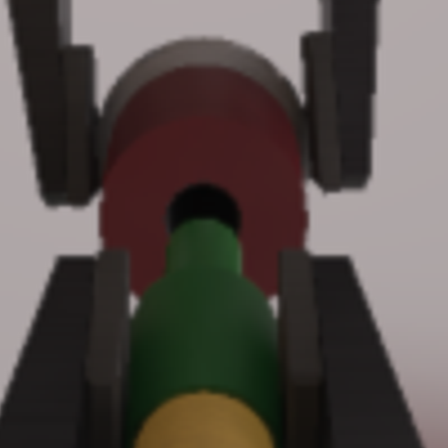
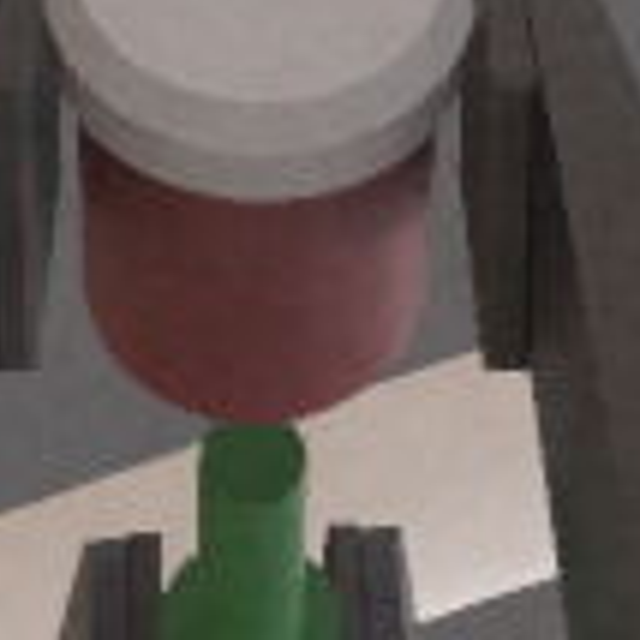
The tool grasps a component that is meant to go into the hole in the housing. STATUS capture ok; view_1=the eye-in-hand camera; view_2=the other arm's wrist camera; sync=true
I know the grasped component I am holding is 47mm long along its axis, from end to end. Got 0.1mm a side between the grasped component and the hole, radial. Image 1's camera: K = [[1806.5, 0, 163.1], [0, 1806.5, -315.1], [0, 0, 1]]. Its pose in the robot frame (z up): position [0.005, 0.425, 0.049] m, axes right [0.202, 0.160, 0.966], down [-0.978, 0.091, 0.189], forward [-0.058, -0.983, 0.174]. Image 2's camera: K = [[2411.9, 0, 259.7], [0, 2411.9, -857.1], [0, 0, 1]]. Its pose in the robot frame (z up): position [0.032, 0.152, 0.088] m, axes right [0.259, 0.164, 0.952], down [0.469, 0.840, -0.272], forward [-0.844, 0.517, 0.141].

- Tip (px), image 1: (203, 255)
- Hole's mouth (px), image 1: (203, 220)
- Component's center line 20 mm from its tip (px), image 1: (203, 360)
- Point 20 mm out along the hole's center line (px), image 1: (203, 310)
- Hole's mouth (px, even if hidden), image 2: (254, 261)
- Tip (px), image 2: (253, 455)
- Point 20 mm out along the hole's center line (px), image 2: (250, 484)
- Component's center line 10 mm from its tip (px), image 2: (251, 560)
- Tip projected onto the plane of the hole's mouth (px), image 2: (256, 296)
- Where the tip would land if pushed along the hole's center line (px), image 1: (203, 197)

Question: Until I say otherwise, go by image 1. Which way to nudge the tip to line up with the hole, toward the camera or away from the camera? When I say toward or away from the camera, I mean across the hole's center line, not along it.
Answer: Away

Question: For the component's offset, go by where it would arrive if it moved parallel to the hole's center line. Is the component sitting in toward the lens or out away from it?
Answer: in

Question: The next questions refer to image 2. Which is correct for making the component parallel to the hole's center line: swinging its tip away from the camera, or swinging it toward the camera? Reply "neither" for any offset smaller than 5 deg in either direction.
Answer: neither
